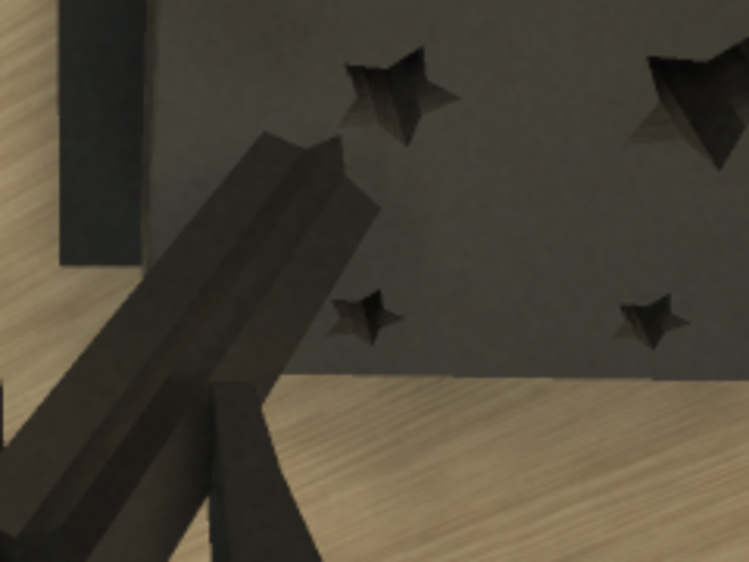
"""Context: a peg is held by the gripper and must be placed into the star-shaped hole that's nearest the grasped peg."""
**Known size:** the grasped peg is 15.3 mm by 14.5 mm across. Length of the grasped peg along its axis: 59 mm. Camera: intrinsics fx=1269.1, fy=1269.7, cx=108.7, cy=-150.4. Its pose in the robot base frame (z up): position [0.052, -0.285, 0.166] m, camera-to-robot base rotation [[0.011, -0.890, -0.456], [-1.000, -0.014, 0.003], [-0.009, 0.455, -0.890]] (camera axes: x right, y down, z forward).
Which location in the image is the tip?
[313, 183]
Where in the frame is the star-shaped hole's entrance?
[394, 97]
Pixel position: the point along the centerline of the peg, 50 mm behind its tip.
[89, 502]
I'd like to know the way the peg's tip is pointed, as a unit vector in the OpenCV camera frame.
[0.50, -0.30, 0.81]
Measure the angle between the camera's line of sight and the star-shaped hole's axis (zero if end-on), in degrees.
40°
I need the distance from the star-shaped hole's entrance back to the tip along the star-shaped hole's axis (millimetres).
13.7 mm
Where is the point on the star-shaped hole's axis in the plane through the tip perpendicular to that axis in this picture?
[417, 173]
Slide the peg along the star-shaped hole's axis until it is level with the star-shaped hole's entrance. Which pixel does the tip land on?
[298, 107]
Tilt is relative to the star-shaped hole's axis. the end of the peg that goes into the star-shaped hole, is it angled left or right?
right
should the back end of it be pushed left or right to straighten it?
right
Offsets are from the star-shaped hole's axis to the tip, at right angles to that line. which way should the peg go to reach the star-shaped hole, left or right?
right
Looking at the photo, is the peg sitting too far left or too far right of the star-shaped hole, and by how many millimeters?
Too far left, 11.6 mm
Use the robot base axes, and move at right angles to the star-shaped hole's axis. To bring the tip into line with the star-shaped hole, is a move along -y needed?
yes
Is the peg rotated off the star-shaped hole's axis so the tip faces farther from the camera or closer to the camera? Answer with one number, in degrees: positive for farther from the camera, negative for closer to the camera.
15
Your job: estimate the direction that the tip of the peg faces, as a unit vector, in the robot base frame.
[-0.09, -0.49, -0.87]
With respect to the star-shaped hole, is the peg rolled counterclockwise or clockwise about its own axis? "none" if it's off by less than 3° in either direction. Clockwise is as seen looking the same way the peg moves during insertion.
none
